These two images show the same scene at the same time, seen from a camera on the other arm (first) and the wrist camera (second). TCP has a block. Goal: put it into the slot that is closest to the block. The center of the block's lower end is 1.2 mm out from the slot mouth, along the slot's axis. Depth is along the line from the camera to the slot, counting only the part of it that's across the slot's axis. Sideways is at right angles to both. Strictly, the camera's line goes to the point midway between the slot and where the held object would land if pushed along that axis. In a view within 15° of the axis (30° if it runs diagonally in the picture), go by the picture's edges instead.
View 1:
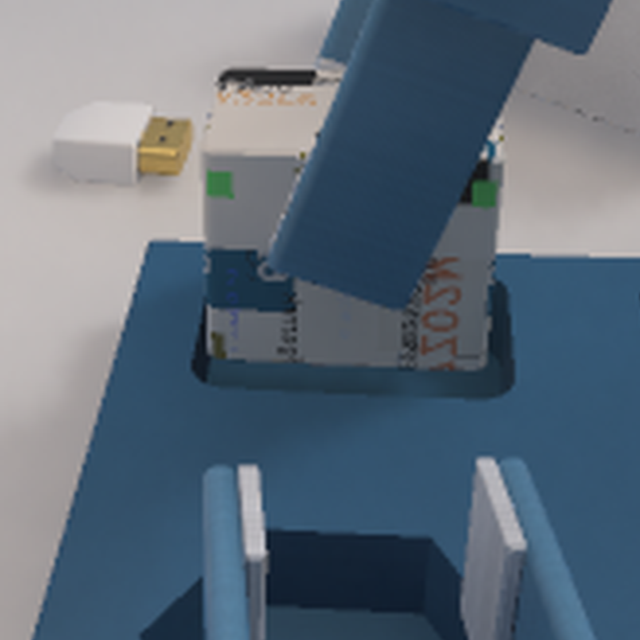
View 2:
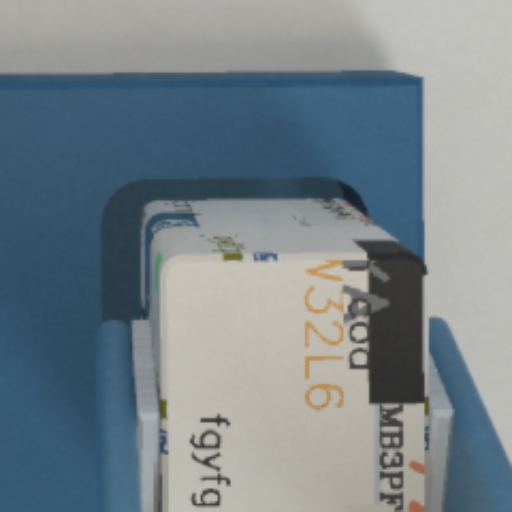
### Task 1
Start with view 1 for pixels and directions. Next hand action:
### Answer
It's lined up and straight, so push it straight in.
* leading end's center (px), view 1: [349, 316]
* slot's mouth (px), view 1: [356, 327]
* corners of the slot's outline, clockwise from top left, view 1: [213, 262], [506, 274], [517, 400], [186, 386]
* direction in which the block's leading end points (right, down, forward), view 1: [0.04, 0.87, 0.49]
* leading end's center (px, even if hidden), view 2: [247, 369]
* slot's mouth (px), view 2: [236, 376]
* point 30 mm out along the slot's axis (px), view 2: [271, 454]
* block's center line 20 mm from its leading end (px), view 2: [271, 418]
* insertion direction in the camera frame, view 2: [-0.02, -0.01, 1.00]
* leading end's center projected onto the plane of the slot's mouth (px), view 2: [246, 366]
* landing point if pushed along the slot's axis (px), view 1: [349, 322]
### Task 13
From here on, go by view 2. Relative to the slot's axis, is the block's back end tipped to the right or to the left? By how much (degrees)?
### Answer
0 deg
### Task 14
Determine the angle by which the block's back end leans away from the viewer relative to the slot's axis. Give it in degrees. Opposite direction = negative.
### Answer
0
